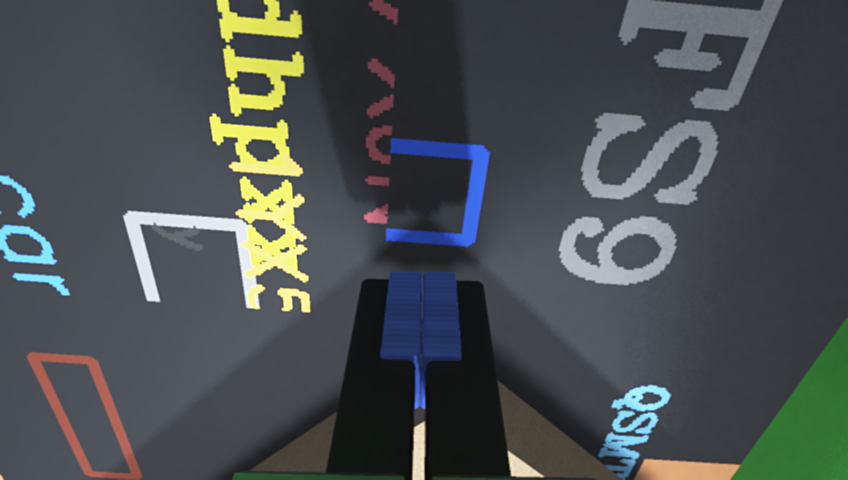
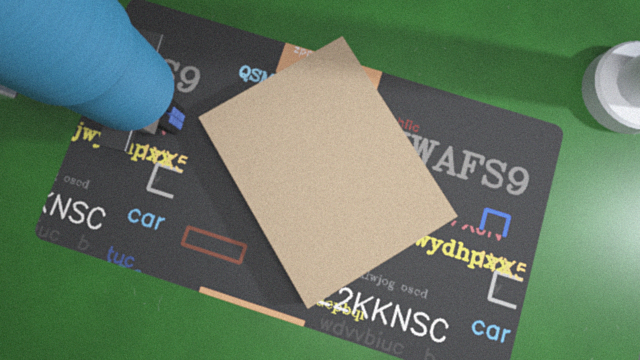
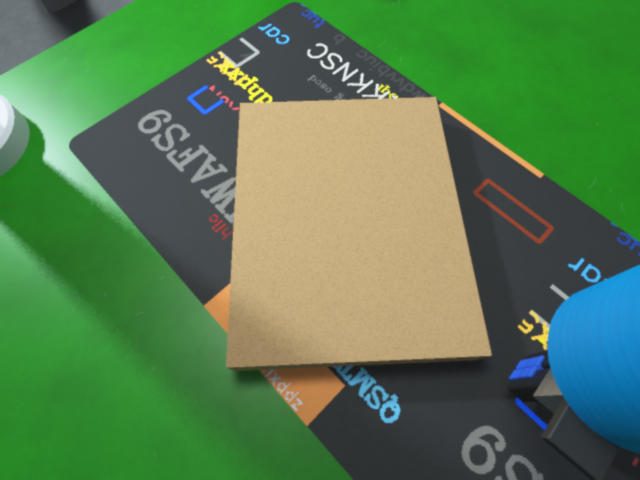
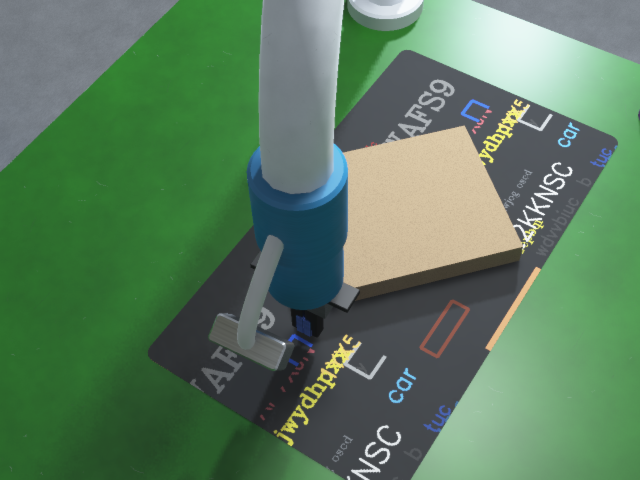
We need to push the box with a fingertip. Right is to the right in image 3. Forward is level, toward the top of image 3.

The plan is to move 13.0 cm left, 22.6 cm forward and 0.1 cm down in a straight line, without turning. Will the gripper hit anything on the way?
Yes.
